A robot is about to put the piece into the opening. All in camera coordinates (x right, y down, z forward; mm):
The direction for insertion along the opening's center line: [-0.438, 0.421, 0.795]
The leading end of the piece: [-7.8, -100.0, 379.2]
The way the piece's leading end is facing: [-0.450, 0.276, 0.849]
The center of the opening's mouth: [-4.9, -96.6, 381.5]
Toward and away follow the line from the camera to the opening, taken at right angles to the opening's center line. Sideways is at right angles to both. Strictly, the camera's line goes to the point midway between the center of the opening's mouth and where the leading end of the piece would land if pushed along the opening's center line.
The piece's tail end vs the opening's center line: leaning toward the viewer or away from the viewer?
Toward
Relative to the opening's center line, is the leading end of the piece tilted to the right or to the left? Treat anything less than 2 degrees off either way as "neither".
Left
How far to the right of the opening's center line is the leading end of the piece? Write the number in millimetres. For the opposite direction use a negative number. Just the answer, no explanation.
-4.6
